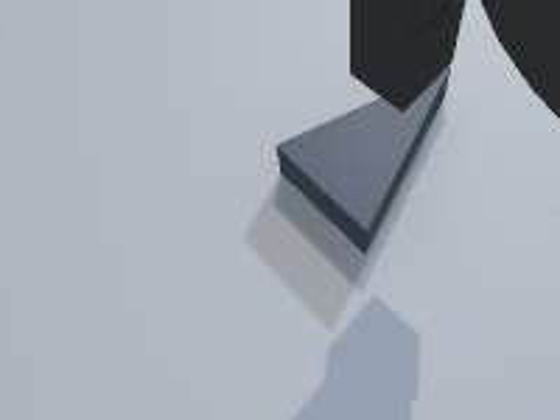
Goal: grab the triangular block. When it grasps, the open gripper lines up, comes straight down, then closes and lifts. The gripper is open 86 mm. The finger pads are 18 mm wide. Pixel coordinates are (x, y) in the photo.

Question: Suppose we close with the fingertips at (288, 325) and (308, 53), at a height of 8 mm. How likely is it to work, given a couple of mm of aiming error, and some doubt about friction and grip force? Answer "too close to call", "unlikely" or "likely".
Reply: too close to call
